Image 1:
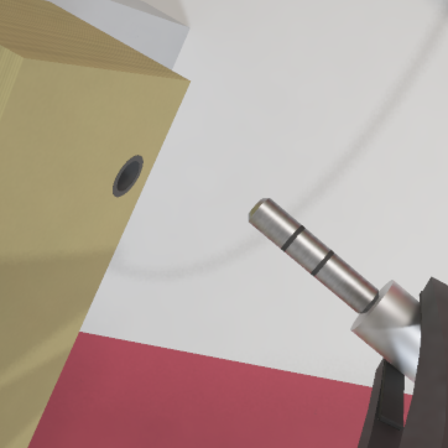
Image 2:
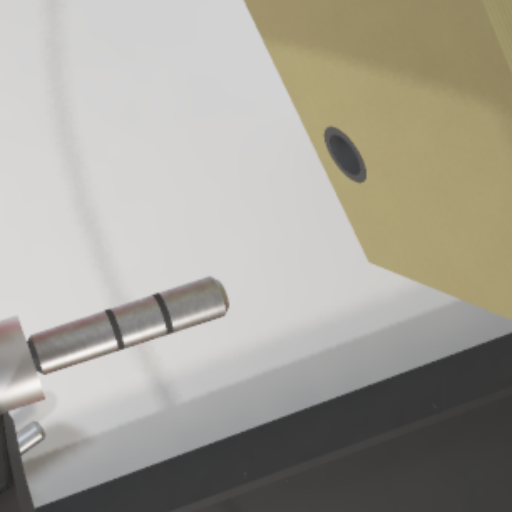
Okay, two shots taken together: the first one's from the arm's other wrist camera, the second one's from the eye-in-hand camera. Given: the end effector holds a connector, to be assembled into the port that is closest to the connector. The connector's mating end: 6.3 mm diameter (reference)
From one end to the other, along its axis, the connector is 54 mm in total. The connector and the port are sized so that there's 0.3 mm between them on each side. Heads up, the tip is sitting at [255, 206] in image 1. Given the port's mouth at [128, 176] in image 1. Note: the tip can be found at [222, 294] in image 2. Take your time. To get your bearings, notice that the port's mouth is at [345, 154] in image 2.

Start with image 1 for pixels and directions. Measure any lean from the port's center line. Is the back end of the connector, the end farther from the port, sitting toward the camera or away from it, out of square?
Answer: Away from it
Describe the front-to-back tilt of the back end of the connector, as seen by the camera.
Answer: Leaning away from the camera
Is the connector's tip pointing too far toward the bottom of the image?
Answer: No
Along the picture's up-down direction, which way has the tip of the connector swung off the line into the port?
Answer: Upward
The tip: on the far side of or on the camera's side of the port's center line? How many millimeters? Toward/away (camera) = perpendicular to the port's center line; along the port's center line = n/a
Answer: camera's side, 5.5 mm
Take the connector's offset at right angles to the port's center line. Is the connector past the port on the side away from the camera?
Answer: No
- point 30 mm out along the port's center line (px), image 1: [260, 248]
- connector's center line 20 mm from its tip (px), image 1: [333, 272]
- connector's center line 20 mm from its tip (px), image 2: [94, 336]
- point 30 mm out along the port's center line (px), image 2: [168, 257]
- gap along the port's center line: 26.0 mm
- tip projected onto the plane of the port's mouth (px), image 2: [378, 205]
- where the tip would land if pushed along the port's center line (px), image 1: [135, 140]
